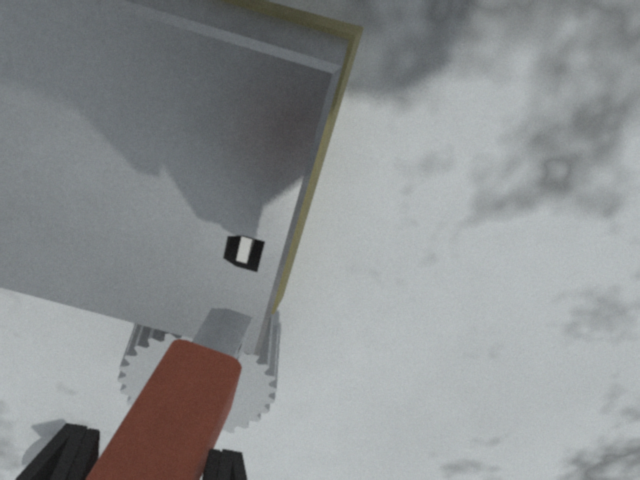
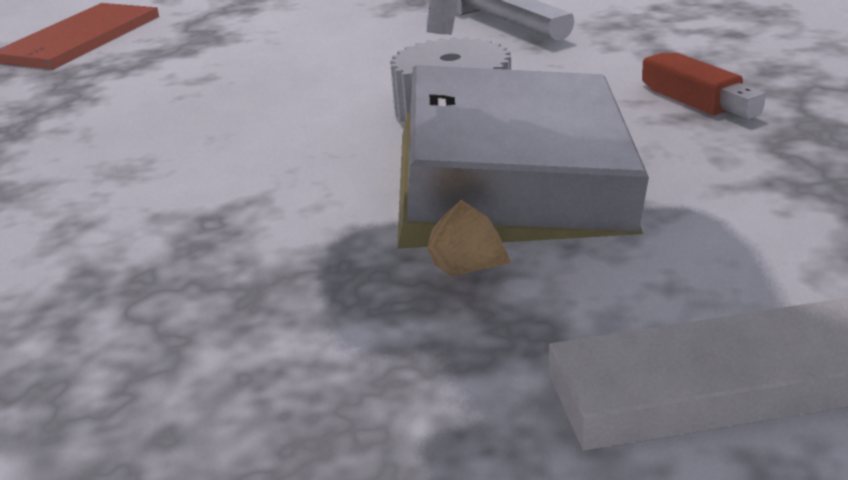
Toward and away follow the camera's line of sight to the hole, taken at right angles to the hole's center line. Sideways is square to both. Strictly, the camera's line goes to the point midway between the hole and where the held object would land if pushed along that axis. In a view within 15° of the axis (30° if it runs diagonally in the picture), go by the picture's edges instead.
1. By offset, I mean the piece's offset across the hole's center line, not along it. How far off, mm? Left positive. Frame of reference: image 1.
-2 mm

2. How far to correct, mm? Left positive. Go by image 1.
2 mm

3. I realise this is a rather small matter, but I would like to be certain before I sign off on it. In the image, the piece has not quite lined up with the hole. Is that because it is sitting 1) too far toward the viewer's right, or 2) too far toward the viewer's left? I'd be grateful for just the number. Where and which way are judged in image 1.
1

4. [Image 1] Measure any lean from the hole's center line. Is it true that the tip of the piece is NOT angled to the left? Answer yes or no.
yes
